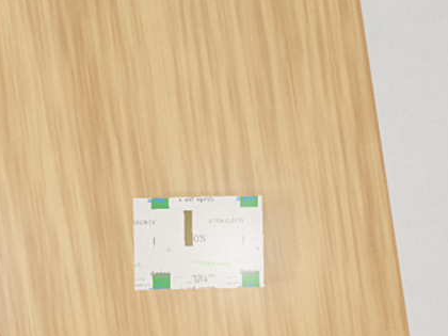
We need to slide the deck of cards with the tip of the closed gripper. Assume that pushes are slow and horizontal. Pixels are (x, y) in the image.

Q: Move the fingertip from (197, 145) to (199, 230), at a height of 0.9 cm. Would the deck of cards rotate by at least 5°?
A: No
